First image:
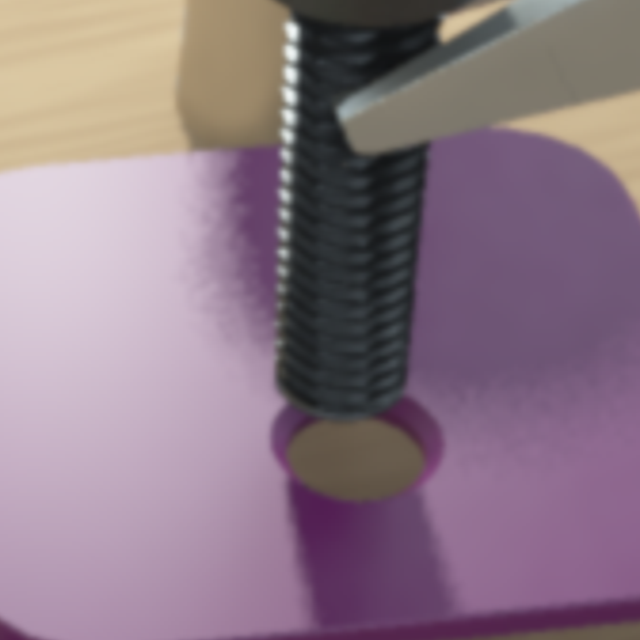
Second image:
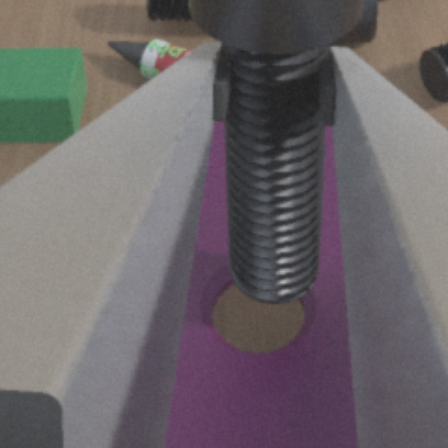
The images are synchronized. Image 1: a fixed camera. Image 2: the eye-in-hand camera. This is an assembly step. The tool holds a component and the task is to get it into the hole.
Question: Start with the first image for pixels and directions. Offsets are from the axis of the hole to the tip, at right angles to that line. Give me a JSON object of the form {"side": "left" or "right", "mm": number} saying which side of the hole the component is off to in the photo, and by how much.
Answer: {"side": "left", "mm": 2.6}
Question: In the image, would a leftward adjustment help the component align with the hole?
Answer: No
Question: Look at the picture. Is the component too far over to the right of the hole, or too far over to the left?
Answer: left
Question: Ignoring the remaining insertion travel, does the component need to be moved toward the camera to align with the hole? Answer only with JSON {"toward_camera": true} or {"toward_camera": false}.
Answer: {"toward_camera": true}
